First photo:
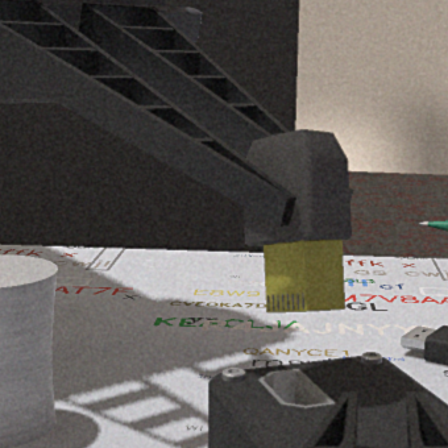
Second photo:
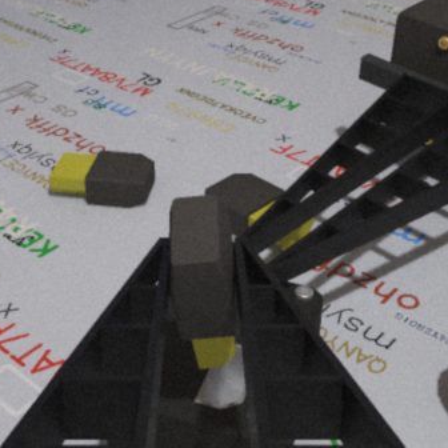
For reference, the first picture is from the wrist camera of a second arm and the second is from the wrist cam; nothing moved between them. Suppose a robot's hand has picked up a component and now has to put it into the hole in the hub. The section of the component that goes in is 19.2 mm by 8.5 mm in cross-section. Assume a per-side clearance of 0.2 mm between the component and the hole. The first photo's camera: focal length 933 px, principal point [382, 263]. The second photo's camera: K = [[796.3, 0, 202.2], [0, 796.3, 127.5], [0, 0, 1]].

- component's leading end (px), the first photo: [301, 311]
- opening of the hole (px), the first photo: [293, 388]
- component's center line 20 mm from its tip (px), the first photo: [296, 220]
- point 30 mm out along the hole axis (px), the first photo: [297, 255]
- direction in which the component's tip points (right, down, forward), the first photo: [0.05, 1.00, -0.03]
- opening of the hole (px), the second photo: [230, 375]
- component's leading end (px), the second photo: [216, 330]
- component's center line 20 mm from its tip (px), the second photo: [206, 281]
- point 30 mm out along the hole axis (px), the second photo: [232, 279]
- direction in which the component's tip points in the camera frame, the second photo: [0.13, 0.71, 0.69]
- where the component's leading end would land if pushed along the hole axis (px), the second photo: [216, 381]
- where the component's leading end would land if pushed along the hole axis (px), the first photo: [298, 382]

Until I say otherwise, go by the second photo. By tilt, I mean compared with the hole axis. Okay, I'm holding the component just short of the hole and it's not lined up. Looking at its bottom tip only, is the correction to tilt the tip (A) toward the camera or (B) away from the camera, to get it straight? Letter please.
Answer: A

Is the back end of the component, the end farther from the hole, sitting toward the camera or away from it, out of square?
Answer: Toward the camera

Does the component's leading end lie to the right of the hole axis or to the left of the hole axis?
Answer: left

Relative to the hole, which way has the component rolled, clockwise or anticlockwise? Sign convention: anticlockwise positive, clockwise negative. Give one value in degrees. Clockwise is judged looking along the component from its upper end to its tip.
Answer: 20

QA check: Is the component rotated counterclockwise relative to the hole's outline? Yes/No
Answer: Yes

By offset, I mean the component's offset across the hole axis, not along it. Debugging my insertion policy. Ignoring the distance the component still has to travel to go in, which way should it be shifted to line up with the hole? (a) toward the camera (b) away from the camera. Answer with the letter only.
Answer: b

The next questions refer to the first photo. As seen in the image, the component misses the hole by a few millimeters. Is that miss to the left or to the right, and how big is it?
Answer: To the right, 1 mm

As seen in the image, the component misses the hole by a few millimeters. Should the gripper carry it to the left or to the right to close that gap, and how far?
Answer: To the left, 1 mm
